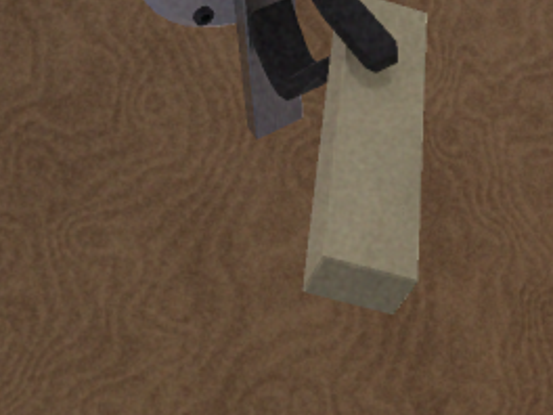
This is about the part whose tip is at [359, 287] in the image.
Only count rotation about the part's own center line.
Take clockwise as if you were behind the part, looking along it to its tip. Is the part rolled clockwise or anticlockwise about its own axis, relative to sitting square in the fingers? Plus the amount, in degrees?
Anticlockwise, 20 degrees

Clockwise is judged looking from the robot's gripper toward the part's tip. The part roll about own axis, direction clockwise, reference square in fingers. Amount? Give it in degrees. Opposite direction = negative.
-20

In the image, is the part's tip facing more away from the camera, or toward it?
Toward

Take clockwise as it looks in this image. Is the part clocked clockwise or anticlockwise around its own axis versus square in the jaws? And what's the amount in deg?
Clockwise, 20 degrees

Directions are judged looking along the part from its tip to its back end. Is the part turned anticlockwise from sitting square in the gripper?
No
